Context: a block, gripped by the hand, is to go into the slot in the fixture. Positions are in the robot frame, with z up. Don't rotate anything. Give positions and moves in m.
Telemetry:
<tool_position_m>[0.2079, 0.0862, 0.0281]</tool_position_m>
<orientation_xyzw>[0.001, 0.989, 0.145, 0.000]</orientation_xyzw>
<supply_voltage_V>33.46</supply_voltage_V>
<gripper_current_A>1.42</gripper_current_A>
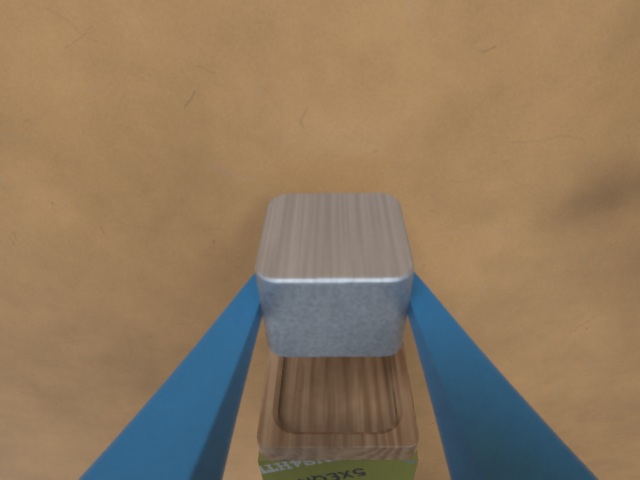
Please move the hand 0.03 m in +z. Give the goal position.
[0.2079, 0.0862, 0.0581]
